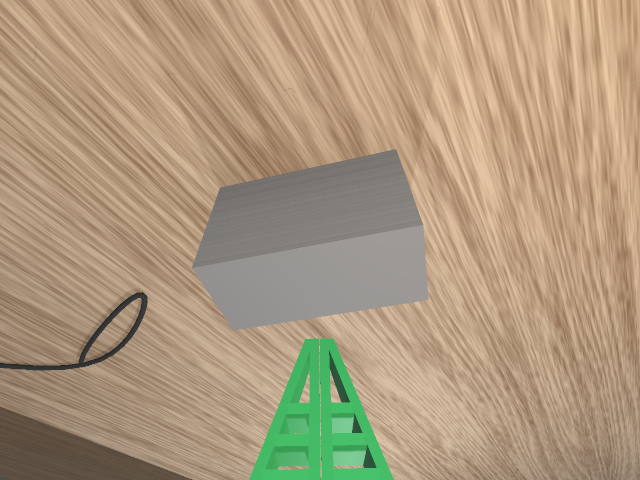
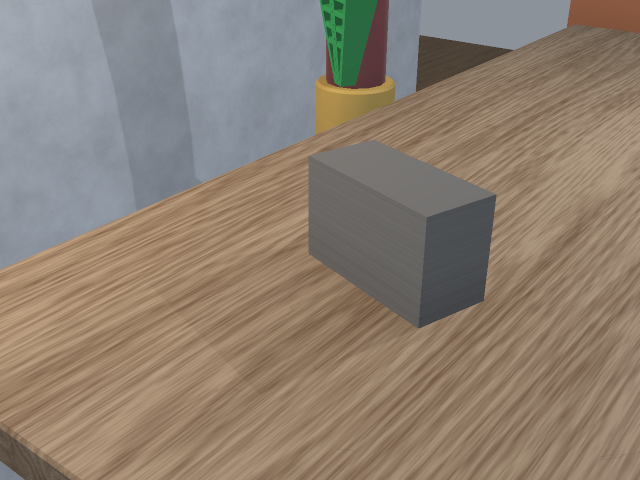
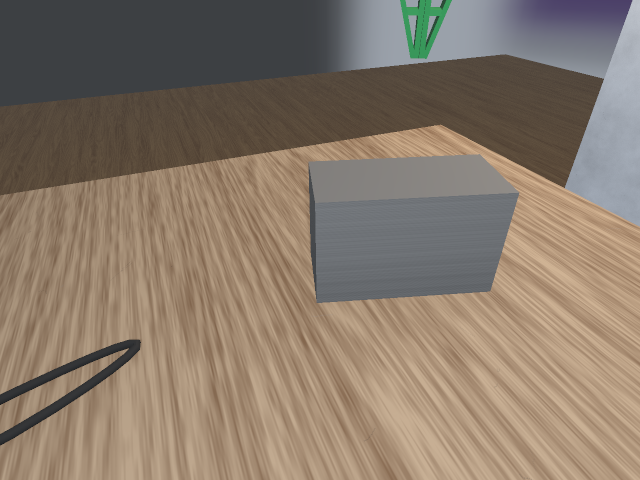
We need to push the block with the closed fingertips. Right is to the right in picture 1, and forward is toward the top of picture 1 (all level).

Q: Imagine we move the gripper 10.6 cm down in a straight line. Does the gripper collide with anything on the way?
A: Yes.
